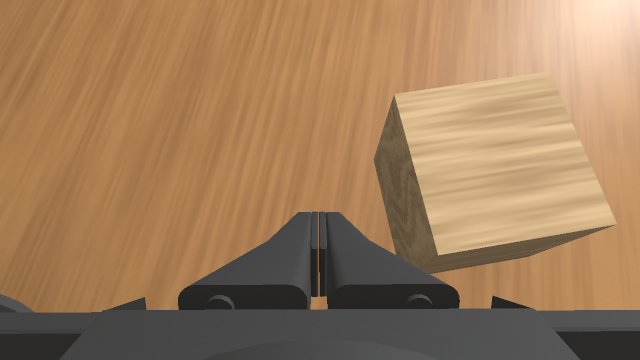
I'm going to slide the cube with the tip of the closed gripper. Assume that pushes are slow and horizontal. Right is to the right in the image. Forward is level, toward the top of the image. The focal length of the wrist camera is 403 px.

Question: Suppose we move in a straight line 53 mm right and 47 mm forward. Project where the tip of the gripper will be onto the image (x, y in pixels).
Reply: (466, 102)

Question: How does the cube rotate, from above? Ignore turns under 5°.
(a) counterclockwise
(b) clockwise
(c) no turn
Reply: b

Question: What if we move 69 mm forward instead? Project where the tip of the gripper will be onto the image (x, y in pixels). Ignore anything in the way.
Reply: (318, 53)

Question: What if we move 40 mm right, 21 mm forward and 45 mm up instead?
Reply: (491, 98)
